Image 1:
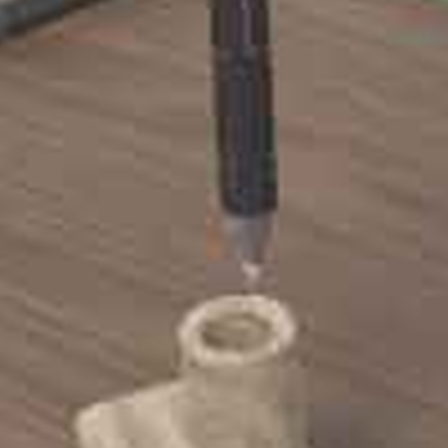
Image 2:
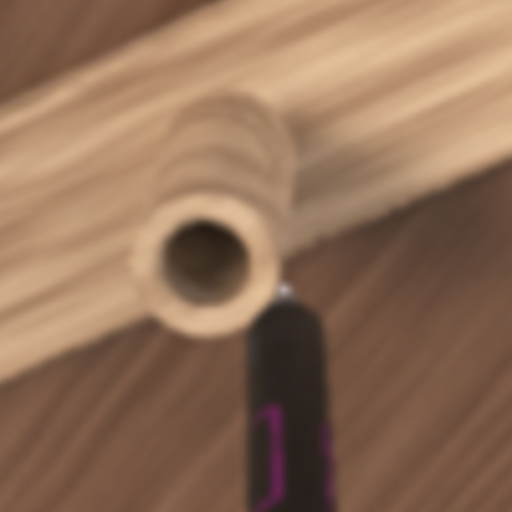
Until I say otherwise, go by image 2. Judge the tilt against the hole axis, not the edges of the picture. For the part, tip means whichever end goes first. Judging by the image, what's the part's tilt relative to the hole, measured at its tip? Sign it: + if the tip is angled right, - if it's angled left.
-4.1°
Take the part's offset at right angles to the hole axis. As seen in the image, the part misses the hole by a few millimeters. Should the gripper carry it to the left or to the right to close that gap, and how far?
To the left, 8.0 mm
